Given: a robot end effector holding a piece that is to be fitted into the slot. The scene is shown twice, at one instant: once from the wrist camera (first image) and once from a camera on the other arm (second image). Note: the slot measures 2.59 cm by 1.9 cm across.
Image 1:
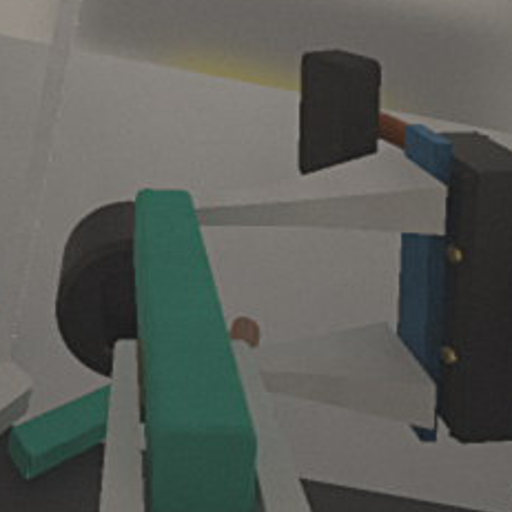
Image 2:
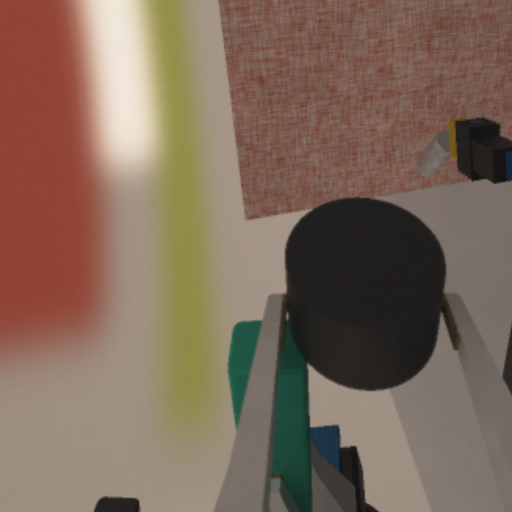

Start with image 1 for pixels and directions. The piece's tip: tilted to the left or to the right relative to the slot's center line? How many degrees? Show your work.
Tip at (162, 225)
50 mm back along its center line: (180, 339)
If it were straight, that would be at (180, 339)
The difference has a component of 0.0 px to the left
At about 4.49 px/mm, that's 0.0 / 4.49 = 0.0 mm
Its back end leans asin(0.0 / 50) = 0° that way
Answer: 0 deg
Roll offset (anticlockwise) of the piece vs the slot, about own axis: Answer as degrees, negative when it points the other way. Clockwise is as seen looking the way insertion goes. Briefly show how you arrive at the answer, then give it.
Across its tip, its midline runs from (137, 224) to (187, 226)
Matched to the slot, that would run from (137, 225) to (187, 225)
So it's rolled about 2° clockwise
Answer: -2
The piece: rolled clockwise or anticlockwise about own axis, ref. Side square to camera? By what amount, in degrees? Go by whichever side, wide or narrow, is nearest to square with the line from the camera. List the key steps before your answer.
Across its tip, its midline runs from (137, 224) to (187, 226)
Square to the camera, that would run from (137, 228) to (187, 222)
So it's rolled about 10° clockwise
Answer: 10 deg clockwise
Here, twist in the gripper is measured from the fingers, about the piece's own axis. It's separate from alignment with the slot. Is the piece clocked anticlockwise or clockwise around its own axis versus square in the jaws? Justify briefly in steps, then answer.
Across its tip, its midline runs from (137, 224) to (187, 226)
Square in the fingers, that would run from (137, 225) to (187, 225)
So it's rolled about 2° clockwise
Answer: clockwise
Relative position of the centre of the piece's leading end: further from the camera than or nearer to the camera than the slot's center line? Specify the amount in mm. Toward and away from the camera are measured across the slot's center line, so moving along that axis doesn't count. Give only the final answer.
28.9 mm nearer
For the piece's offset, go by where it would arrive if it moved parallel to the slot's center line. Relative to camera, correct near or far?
Far
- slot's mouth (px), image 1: (135, 316)
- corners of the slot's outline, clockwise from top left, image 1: (104, 276), (165, 276), (166, 354), (105, 354)
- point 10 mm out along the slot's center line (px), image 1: (136, 338)
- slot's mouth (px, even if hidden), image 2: (361, 317)
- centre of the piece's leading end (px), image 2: (268, 344)
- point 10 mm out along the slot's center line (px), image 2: (361, 338)
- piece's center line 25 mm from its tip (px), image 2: (272, 394)
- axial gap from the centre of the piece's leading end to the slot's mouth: 0.2 mm
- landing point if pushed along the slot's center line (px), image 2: (268, 343)
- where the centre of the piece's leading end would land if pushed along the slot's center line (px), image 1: (162, 225)
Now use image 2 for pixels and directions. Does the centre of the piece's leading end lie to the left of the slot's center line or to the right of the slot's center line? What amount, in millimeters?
29.9 mm left
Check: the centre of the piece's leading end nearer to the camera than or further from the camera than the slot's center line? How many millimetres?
8.1 mm nearer
